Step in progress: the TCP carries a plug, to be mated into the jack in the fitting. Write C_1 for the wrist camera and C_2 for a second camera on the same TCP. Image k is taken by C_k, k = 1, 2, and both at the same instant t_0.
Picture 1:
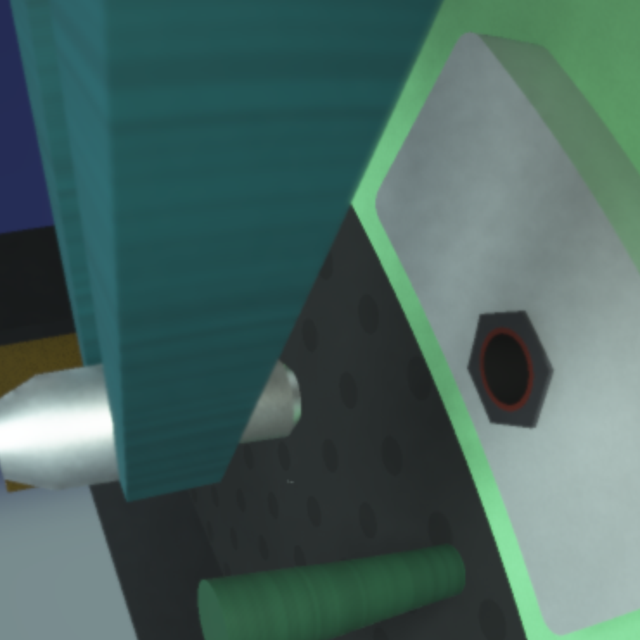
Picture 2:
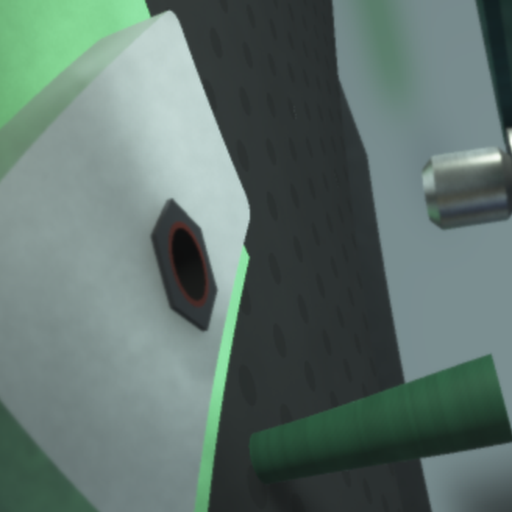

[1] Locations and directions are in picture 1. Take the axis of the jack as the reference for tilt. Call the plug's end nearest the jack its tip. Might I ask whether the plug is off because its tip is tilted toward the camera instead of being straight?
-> Yes
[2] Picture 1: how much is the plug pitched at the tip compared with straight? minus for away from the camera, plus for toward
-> +5.4°
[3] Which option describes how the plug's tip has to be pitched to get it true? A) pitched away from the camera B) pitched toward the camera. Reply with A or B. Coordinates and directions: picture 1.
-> A
